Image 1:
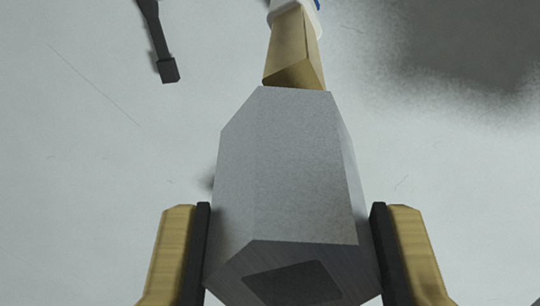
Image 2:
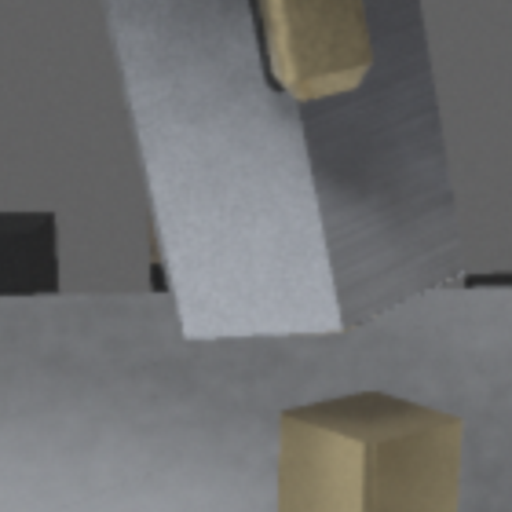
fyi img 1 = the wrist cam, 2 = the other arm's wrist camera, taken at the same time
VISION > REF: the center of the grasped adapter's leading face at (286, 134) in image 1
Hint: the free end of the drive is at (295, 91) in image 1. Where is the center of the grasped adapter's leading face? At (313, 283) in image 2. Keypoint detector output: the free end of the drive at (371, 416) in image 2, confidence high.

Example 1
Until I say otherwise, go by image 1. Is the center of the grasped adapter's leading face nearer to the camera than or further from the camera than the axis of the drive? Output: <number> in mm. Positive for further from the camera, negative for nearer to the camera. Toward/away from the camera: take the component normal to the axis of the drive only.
5.5
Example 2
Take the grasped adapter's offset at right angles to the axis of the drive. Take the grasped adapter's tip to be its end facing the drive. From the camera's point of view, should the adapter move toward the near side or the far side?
Toward the near side.
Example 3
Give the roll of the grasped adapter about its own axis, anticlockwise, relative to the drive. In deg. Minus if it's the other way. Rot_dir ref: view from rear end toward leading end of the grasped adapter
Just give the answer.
-3
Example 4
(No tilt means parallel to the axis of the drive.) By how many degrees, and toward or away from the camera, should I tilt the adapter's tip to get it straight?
14 degrees, away from the camera.
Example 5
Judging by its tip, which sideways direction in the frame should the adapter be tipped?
Right
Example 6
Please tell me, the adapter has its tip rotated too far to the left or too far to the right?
Too far to the left.
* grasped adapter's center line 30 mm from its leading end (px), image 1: (292, 249)
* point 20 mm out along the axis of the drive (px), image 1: (295, 127)
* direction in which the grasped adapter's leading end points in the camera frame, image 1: [0.00, -0.69, 0.72]
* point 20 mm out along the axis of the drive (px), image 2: (379, 205)
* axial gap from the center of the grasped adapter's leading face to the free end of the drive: 12.5 mm
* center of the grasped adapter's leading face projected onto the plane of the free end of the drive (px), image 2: (309, 413)
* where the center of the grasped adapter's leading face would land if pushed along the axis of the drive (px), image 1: (287, 111)
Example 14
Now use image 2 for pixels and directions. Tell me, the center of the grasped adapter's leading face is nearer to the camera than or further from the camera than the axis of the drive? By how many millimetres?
further, 0.1 mm
